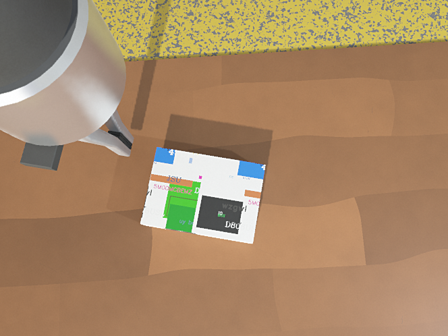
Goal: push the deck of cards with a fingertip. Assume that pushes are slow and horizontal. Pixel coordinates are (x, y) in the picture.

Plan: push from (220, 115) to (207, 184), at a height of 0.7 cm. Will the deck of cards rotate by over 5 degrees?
No

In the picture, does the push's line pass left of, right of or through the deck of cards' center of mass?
Through it

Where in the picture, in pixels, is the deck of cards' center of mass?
(204, 195)

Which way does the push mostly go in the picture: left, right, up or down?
down
